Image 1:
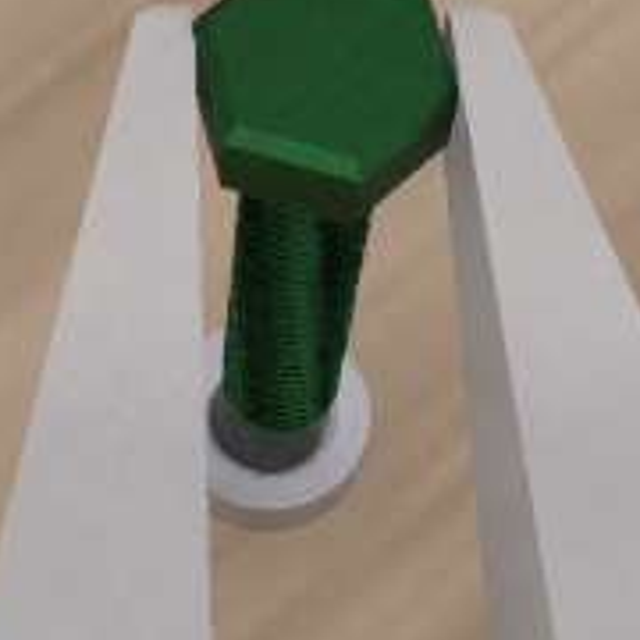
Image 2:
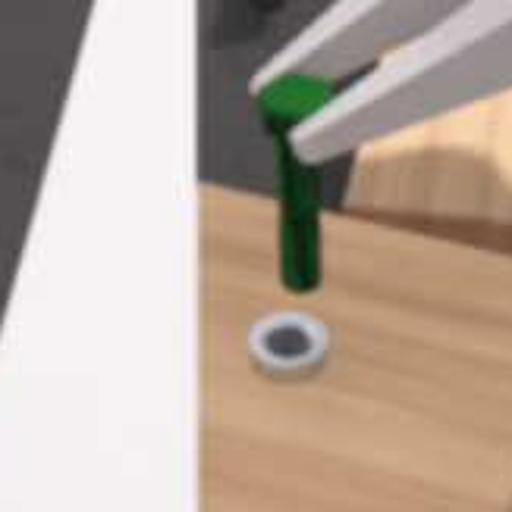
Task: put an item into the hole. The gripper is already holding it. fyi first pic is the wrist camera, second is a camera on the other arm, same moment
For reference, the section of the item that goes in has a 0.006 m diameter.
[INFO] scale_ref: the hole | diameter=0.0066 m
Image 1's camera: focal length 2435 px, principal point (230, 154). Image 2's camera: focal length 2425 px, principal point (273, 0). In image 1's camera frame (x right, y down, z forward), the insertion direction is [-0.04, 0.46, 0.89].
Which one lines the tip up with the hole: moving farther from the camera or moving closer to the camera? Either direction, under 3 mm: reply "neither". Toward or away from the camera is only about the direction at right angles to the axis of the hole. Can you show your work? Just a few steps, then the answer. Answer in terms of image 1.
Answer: Image 1: tip at (279, 382), hole at (268, 412)
Image 2: tip at (301, 281), hole at (288, 339)
Let g be the gap along the axis, d the offset away from image 1's camera, and s the offset to the right in image 1
s ≈ 0.3 mm
In image 1 it looks 1.6 mm out along the axis: 0.36 g + 0.93 d = 1.6
In image 2 it looks 7.9 mm out along the axis: 0.72 g - 0.19 d + 0.67 s = 7.9
Solving: g = 10.1 mm, d = -2.2 mm
=> neither
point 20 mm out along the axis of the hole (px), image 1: (289, 258)
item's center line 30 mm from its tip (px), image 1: (320, 97)
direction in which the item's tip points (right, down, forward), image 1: [-0.04, 0.46, 0.89]
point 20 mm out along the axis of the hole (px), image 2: (284, 233)
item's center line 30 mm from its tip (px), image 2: (296, 113)
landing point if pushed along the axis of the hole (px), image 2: (302, 333)
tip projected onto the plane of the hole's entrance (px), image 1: (269, 452)
